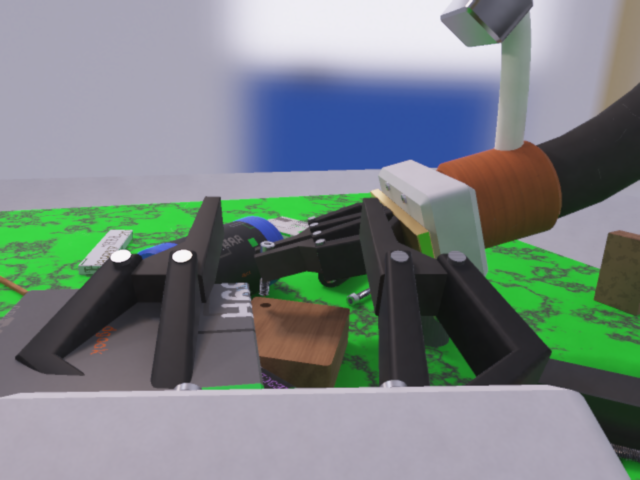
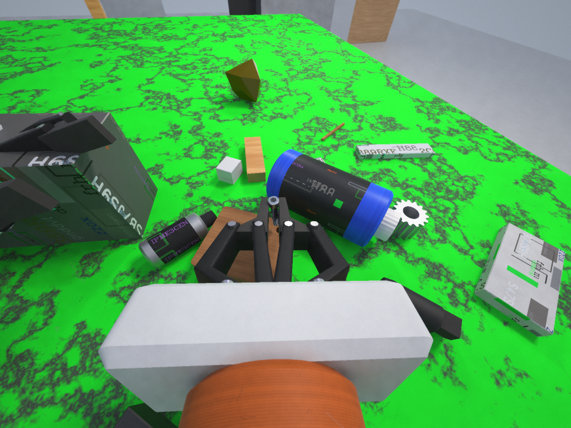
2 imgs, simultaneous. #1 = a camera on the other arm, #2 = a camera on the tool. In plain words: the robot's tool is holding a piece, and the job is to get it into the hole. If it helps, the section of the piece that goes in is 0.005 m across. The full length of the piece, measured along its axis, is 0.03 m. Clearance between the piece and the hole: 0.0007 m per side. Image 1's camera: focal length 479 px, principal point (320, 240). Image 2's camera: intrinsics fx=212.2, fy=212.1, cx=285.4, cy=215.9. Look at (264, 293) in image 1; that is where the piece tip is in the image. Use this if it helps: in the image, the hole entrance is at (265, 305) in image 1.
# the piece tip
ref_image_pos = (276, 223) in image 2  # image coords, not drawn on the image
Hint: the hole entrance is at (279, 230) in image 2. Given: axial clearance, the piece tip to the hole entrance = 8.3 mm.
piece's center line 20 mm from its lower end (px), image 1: (266, 261)
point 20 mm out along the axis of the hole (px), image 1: (265, 272)
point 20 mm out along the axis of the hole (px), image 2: (280, 215)
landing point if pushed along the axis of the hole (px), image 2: (276, 229)
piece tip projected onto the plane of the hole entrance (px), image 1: (264, 307)
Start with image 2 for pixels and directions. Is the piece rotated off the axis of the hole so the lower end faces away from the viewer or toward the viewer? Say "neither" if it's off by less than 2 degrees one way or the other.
away
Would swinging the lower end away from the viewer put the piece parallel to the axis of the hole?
no
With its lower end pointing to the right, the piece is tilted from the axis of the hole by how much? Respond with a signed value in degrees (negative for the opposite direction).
4
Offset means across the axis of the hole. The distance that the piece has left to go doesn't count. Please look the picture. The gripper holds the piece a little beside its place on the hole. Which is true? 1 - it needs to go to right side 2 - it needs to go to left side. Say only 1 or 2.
1
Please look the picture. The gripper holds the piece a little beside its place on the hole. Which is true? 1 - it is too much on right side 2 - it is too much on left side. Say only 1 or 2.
2
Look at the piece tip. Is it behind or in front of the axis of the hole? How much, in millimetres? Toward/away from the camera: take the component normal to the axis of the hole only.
1 mm behind
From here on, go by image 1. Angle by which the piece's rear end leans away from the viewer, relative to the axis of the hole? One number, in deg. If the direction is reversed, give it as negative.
-4
